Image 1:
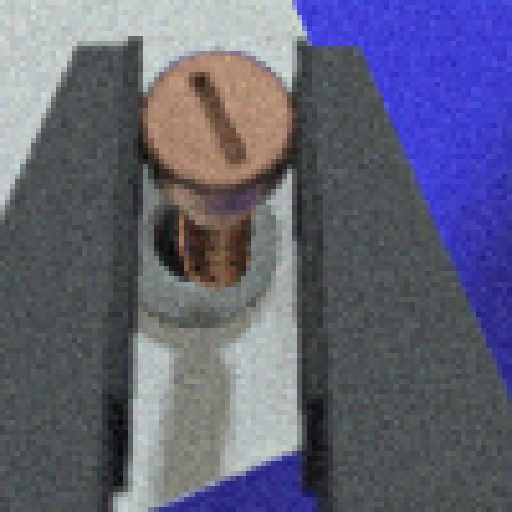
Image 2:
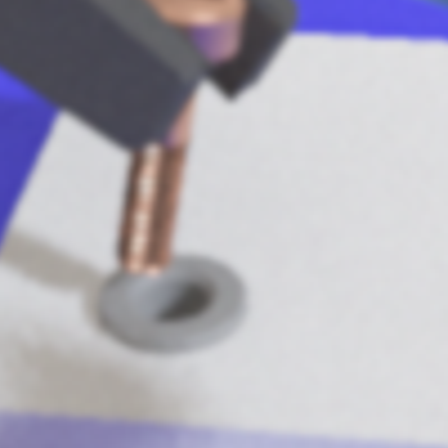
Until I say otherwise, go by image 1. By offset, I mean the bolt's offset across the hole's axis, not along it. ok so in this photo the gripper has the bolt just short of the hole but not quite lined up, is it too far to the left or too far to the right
too far to the right

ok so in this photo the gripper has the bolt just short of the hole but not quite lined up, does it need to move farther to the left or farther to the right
farther to the left

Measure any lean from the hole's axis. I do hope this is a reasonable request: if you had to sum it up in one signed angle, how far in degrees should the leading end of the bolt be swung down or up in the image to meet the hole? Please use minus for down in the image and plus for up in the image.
+7°

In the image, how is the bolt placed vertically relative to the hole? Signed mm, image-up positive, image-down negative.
-2.6 mm

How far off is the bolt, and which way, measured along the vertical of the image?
2.6 mm toward the bottom

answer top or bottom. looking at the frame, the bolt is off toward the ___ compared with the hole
bottom

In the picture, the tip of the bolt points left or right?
right

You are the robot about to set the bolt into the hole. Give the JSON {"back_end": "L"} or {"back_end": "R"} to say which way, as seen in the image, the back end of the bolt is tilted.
{"back_end": "L"}

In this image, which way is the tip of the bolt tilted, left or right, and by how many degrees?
Right, 9 degrees
